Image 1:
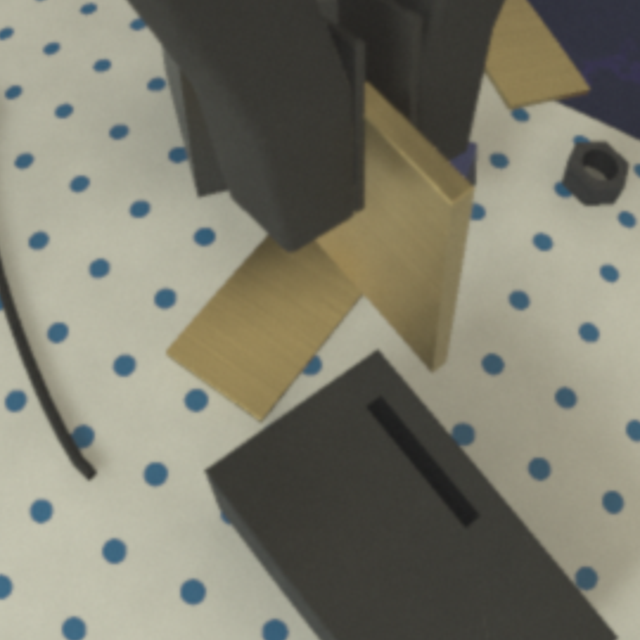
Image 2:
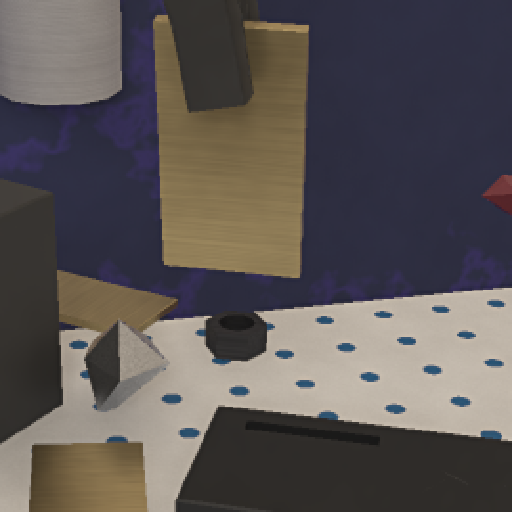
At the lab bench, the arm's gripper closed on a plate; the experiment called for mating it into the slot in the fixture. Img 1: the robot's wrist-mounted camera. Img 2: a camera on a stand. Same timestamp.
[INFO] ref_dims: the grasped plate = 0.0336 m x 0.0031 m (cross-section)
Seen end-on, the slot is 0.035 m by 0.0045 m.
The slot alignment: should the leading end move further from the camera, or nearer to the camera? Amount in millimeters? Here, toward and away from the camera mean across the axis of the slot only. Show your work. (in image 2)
Image 2: leading end at (232, 268), slot at (312, 432)
Image 1: leading end at (377, 297), slot at (422, 460)
Let g be the gap along the axis, d the offset away from image 2's camera, and s the offset to the right in image 2
s ≈ -22.1 mm
In image 2 it looks 38.8 mm out along the axis: 0.87 g + 0.5 d + 0.02 s = 38.8
In image 1 it looks 20.8 mm out along the axis: 0.32 g + 0.92 d - 0.21 s = 20.8
Solving: g = 43.8 mm, d = 2.3 mm
So: 2.3 mm nearer
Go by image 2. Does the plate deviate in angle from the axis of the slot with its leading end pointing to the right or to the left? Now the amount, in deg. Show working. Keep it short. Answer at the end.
Leading end at (232, 268)
30 mm back along its center line: (231, 157)
If it were straight, that would be at (235, 148)
The difference has a component of 2.8 px to the left
At about 4.31 px/mm, that's 2.8 / 4.31 = 0.6 mm
Its rear end leans asin(0.6 / 30) = 1° that way, so its leading end points to the right
So: 1° right
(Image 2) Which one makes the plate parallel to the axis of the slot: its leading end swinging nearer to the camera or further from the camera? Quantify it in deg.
10° nearer
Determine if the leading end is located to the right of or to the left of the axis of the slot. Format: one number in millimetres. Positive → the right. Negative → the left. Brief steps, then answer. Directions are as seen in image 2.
Leading end at (232, 268), slot at (312, 432)
Gap along the axis ≈ 43.7 mm
Pushed straight in, it lands at (227, 424)
Its miss has a component of 84.9 px to the left
Scale that way ≈ 3.84 px/mm
Offset = 84.9 / 3.84 = 22.1 mm
So: -22.1
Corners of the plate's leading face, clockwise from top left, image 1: (311, 236), (325, 226), (446, 363), (432, 374)
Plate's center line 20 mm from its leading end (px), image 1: (372, 250)
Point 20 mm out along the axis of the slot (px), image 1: (438, 432)
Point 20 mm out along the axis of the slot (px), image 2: (316, 363)
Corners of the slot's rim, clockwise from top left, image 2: (247, 420), (380, 436), (378, 445), (244, 428)
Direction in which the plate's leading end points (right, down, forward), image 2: [0.02, 0.76, 0.65]
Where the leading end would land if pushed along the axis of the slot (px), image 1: (356, 387)
